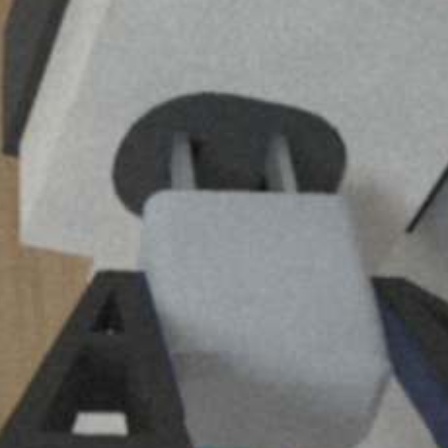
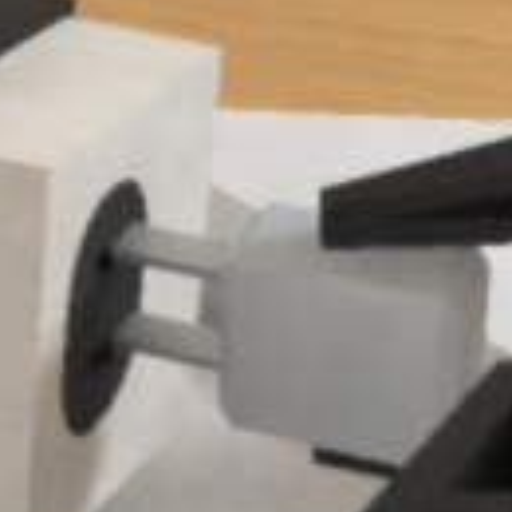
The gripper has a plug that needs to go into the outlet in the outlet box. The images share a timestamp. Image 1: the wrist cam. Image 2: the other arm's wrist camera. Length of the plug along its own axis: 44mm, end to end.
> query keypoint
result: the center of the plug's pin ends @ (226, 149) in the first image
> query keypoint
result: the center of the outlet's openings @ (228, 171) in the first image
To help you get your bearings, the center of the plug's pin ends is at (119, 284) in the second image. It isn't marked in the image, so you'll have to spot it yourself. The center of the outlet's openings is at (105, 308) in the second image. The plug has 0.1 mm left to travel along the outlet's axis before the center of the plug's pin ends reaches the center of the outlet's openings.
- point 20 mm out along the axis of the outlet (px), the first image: (246, 278)
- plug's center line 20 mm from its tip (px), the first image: (244, 256)
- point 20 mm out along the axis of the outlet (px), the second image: (263, 343)
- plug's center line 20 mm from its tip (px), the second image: (275, 319)
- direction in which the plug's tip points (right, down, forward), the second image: [-0.96, -0.21, 0.18]
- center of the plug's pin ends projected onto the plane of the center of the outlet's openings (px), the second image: (118, 284)
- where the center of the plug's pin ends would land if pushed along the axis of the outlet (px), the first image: (226, 148)
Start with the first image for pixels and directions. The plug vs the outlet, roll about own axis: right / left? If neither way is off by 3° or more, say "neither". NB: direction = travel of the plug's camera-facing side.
left
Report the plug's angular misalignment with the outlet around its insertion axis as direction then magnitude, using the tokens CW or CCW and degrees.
CCW 12
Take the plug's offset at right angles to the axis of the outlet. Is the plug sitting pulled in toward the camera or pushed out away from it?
Pulled in toward the camera, 4.1 mm.
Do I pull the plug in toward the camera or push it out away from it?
Push it out away from the camera, 4.1 mm.
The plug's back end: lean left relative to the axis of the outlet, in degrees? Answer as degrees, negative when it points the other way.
0
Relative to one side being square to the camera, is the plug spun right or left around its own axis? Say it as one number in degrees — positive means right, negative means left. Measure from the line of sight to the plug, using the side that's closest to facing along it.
15
